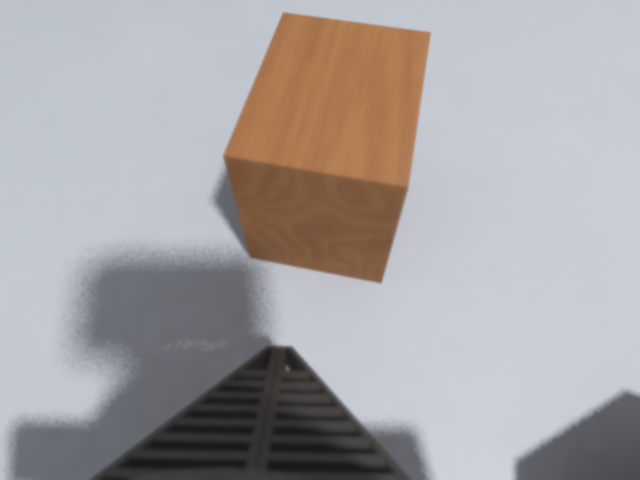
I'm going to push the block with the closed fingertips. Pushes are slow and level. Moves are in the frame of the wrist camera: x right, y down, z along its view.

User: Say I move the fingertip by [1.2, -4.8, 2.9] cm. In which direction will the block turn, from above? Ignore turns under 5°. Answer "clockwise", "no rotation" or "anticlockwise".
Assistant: no rotation

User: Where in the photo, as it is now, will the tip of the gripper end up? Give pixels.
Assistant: [327, 175]

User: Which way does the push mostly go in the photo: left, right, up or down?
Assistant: up

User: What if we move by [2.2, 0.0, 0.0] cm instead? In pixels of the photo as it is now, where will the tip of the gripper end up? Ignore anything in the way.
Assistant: [367, 355]

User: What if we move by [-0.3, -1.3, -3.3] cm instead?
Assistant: [244, 328]

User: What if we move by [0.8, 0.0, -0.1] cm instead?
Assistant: [311, 355]

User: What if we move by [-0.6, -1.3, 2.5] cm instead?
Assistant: [265, 290]
